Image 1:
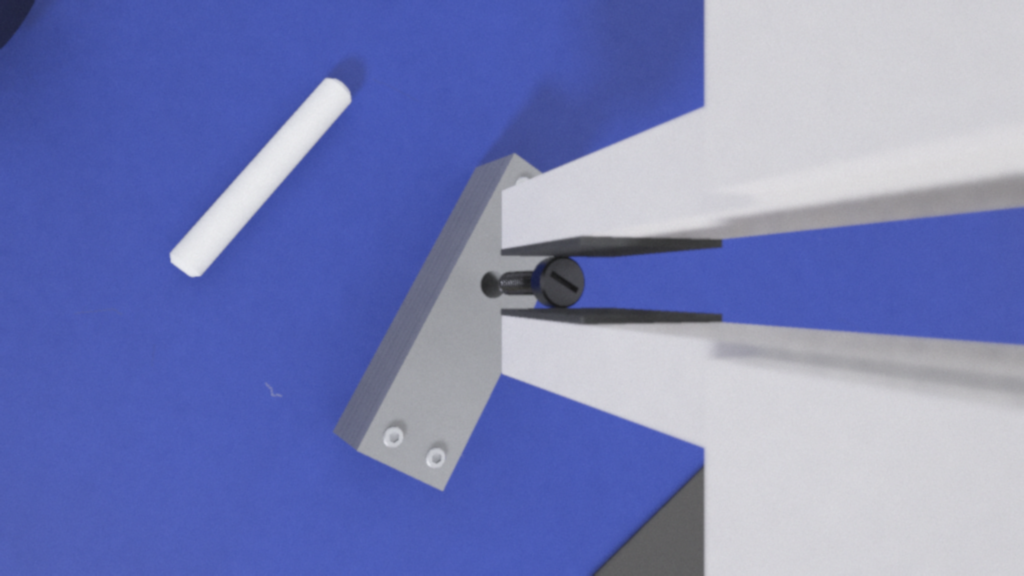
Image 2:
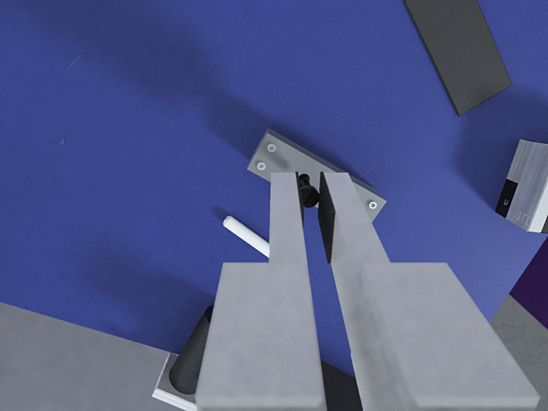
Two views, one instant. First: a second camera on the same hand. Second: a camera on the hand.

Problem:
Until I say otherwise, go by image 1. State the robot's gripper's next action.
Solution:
It's lined up and straight, so slide it straight in.
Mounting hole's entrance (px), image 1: [493, 284]
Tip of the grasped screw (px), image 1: [508, 283]
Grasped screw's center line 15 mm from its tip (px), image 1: [544, 282]
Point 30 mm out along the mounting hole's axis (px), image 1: [563, 283]
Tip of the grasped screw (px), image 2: [304, 184]
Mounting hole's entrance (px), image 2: [304, 179]
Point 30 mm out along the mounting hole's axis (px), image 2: [309, 197]
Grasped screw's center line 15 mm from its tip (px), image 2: [307, 192]
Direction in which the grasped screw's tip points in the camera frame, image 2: [0.01, -0.32, 0.95]
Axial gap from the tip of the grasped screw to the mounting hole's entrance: 8.0 mm
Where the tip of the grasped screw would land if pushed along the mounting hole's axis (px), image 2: [303, 179]
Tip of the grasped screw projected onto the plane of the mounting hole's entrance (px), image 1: [492, 283]
